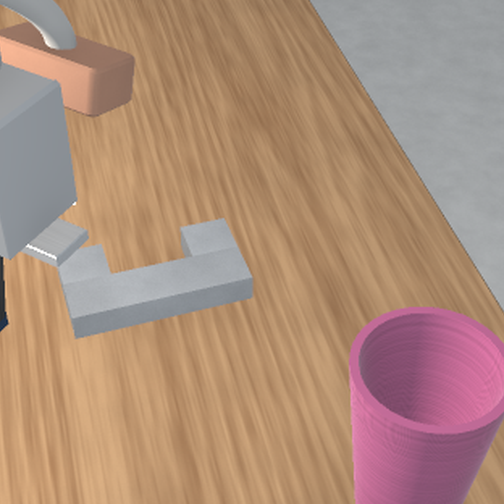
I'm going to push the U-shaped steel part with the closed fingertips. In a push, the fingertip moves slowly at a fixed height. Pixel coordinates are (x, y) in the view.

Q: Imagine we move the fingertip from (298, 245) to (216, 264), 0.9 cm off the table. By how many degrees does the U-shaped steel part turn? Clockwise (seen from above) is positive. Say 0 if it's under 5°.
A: 0
